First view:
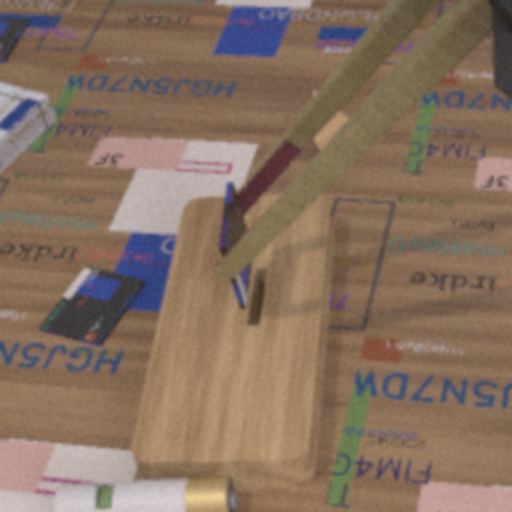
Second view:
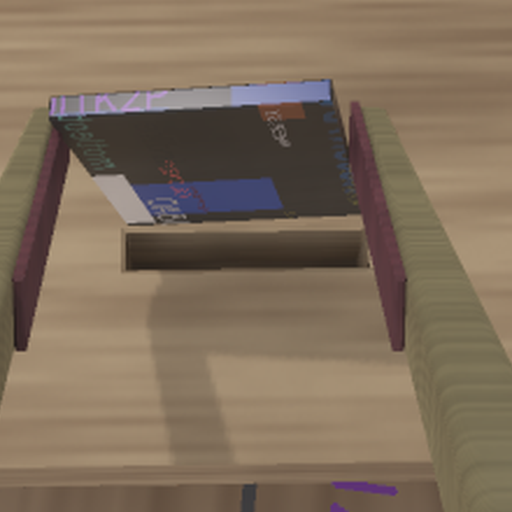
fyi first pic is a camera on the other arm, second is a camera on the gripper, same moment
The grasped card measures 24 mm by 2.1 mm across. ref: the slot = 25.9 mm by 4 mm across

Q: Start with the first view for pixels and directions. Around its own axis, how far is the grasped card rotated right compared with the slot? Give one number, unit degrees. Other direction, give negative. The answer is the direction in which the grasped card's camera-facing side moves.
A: -1
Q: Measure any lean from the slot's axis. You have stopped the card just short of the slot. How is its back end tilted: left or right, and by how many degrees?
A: Left, 3°
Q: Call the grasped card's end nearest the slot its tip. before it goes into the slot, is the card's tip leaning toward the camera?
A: no
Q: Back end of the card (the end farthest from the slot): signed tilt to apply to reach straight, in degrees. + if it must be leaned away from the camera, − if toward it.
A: 9°
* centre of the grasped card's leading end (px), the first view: [247, 278]
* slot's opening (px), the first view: [256, 295]
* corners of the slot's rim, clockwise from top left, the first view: [254, 267], [266, 267], [259, 324], [246, 324]
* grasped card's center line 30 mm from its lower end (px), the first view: [227, 217]
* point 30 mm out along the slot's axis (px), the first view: [240, 224]
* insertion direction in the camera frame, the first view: [0.05, 0.60, 0.80]
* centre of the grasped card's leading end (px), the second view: [244, 211]
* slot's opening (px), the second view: [247, 248]
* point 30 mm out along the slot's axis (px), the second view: [254, 158]
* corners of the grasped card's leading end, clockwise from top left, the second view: [129, 207], [361, 195], [362, 215], [129, 226]
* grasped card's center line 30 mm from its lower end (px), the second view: [192, 107]
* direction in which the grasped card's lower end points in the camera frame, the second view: [0.17, 0.47, 0.87]
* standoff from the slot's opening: 8.0 mm
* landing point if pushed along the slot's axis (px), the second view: [242, 232]
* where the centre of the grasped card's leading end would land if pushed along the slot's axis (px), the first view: [251, 296]
